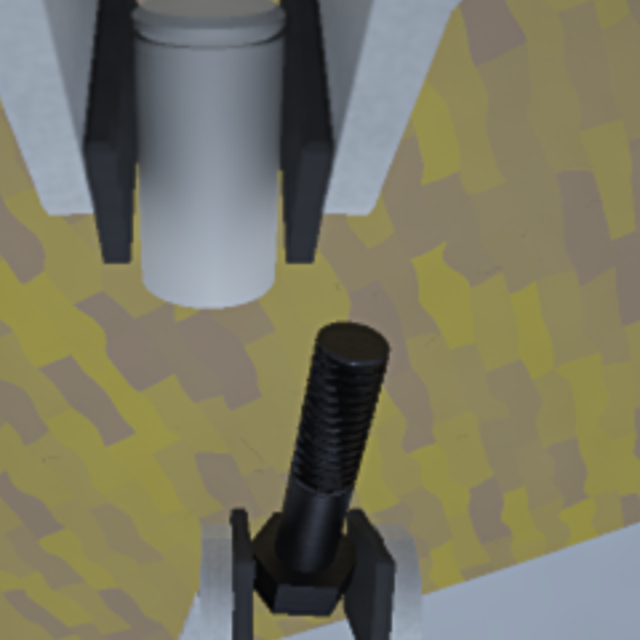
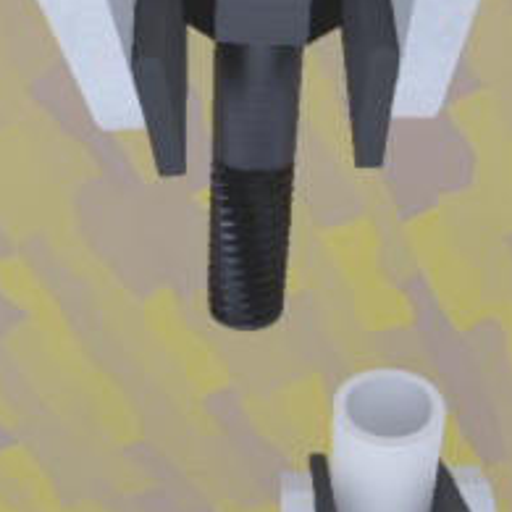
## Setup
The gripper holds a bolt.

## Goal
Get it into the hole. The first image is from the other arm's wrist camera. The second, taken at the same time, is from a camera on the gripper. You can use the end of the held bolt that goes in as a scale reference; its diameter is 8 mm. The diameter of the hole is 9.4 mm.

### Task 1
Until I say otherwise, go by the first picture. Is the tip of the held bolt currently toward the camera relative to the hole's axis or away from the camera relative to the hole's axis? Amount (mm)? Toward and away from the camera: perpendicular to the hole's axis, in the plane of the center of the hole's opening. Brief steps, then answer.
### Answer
The first picture: tip at (354, 340), hole at (208, 274)
The second picture: tip at (245, 309), hole at (389, 406)
Let g be the gap along the axis, d the offset away from the first picture's camera, and s the offset to the right in the first picture
s ≈ 14.3 mm
In the first picture it looks 6.6 mm out along the axis: 0.87 g - 0.48 d + 0.05 s = 6.6
In the second picture it looks 8.8 mm out along the axis: 0.73 g + 0.66 d - 0.18 s = 8.8
Solving: g = 10.1 mm, d = 6.1 mm
So: away, 6.1 mm
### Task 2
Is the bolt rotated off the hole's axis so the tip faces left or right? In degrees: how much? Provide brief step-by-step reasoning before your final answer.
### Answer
Tip at (354, 340)
30 mm back along its center line: (306, 544)
If it were straight, that would be at (328, 545)
The difference has a component of 22.4 px left
At about 8.09 px/mm, that's 22.4 / 8.09 = 2.8 mm
Its tail end leans asin(2.8 / 30) = 5° that way, so its tip points right
So: right, 5 degrees
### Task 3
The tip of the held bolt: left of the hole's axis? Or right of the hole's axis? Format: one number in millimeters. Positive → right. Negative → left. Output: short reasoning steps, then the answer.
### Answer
Tip at (354, 340), hole at (208, 274)
Gap along the axis ≈ 10.1 mm
Pushed straight in, it lands at (363, 253)
Its miss has a component of 153.9 px right
Scale that way ≈ 10.77 px/mm
Offset = 153.9 / 10.77 = 14.3 mm
So: 14.3
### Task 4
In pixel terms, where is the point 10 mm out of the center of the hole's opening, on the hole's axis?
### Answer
(208, 364)
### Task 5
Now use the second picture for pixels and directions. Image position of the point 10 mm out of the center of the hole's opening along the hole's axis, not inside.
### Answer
(394, 332)
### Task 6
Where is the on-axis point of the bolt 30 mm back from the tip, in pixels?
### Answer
(259, 28)
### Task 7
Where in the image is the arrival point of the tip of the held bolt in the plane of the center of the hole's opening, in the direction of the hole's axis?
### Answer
(250, 382)
